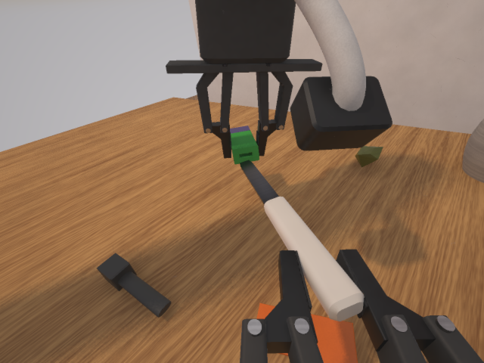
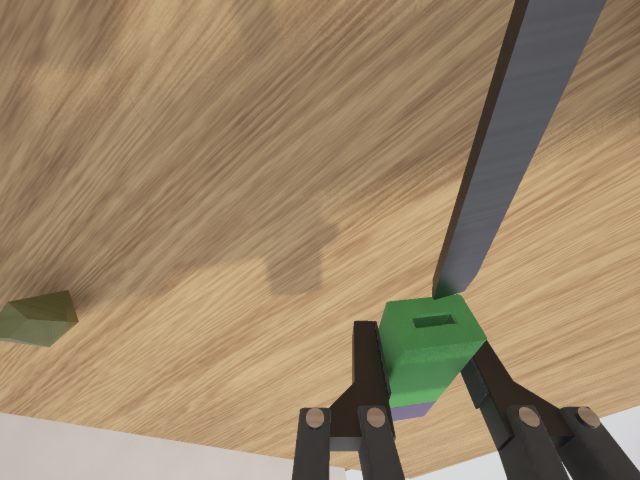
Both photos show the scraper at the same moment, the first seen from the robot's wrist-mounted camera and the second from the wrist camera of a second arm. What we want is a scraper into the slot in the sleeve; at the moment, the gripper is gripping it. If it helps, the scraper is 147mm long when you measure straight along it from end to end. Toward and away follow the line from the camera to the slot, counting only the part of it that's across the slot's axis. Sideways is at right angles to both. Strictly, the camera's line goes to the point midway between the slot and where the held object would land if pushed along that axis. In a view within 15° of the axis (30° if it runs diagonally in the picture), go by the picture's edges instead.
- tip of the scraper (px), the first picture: (244, 161)
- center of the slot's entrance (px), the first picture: (246, 155)
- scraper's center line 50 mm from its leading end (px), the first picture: (261, 186)
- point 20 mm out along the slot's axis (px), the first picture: (249, 164)
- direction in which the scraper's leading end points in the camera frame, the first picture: [-0.25, -0.44, 0.87]
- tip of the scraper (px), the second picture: (448, 294)
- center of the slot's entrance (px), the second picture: (434, 319)
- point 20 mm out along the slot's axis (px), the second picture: (458, 274)
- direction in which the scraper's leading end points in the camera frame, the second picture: [0.10, 0.69, 0.72]
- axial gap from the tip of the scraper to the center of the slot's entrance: 7.6 mm
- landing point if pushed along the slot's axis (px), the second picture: (439, 309)
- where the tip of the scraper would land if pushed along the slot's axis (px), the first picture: (243, 158)
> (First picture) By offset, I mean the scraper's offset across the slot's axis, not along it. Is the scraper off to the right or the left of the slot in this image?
The left
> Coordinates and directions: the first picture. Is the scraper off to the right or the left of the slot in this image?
The left
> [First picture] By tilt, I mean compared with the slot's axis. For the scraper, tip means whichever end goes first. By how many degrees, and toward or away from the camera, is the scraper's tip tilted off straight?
1.7 degrees, away from the camera.
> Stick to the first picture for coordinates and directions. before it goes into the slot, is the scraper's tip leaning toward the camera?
no
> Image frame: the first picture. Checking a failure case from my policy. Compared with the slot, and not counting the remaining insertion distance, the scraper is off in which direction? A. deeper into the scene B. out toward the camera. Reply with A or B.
A
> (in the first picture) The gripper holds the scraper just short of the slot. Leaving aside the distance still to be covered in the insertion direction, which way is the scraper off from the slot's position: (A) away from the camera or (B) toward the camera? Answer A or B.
A
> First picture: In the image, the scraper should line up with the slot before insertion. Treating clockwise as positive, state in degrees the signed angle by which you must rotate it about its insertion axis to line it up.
+5.8°
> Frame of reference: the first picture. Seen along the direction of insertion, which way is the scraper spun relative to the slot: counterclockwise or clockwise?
It's spun counterclockwise.
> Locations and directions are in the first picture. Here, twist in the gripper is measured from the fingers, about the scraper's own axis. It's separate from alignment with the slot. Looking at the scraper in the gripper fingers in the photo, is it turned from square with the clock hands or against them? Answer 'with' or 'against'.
against
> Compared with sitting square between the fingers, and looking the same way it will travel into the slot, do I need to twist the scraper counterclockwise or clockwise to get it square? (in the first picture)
clockwise
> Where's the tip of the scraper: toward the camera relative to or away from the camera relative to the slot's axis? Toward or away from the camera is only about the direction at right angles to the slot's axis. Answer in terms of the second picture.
away
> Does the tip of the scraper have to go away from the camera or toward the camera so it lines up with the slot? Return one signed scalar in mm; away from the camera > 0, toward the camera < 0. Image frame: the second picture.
-4.4
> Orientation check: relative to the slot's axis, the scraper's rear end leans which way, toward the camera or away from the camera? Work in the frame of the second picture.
toward
